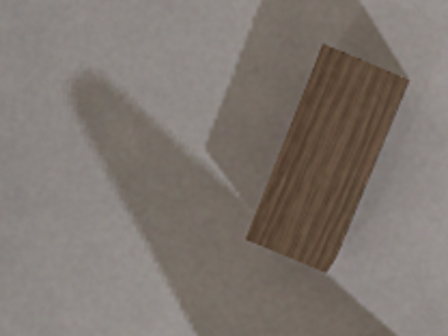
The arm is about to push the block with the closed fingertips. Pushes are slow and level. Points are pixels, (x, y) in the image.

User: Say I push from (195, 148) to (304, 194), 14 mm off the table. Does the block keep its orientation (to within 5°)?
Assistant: No
